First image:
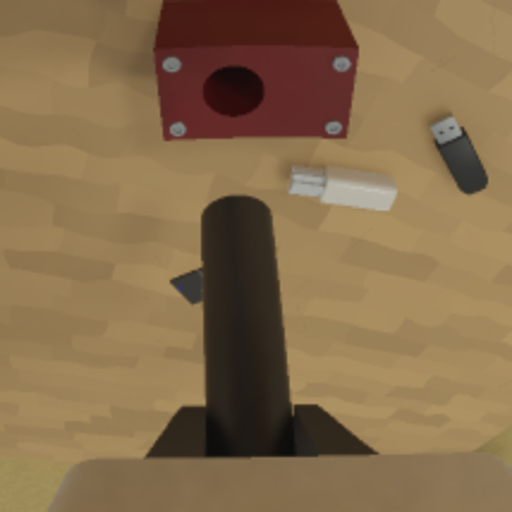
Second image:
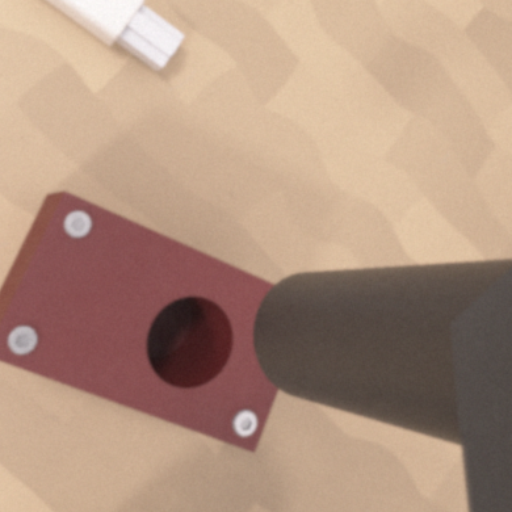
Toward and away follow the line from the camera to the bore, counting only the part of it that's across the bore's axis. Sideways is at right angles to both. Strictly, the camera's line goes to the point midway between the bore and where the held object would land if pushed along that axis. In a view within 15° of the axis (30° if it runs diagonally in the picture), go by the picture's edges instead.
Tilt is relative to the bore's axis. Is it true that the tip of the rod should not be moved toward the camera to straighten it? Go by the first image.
Yes

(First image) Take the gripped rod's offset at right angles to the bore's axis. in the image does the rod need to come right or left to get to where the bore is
right

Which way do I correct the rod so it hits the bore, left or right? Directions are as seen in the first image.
right

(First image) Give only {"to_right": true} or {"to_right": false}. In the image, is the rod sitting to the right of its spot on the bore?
{"to_right": false}

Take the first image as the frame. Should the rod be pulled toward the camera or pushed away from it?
pulled
